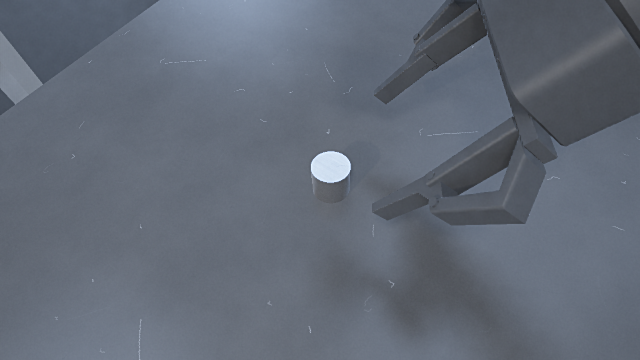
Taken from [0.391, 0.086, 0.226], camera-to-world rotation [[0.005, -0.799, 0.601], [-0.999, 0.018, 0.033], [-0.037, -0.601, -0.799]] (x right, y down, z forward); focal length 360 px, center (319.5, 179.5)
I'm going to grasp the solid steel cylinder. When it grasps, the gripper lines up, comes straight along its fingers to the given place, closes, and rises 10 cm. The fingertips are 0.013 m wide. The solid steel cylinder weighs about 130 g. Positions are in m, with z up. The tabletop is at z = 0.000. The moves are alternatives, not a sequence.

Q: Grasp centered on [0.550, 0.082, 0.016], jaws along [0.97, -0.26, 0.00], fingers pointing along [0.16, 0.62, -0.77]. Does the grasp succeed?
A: Yes

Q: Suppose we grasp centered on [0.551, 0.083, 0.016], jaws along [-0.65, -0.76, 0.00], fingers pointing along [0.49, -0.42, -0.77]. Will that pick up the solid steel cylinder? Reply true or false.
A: true

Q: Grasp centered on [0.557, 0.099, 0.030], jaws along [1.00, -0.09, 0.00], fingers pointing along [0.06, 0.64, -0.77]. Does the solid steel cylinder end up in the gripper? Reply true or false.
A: false

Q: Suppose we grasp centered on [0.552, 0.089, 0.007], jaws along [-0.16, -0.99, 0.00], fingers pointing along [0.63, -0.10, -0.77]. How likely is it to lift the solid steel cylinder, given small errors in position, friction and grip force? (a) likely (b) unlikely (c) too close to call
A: a

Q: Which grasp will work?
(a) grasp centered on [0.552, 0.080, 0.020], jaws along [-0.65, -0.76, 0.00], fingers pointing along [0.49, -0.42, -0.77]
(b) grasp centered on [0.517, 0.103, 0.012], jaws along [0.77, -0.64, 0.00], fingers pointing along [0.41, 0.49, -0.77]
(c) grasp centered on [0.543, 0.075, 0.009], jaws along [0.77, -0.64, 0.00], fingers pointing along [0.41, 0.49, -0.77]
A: (a)

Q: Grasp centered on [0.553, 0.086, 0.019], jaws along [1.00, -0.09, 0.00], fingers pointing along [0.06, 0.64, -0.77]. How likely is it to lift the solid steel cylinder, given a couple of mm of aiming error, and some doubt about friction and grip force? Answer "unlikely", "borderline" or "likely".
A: likely

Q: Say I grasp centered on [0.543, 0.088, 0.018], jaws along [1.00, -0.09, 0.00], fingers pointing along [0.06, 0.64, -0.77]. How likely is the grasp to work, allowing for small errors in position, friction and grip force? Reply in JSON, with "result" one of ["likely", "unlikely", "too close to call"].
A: {"result": "likely"}
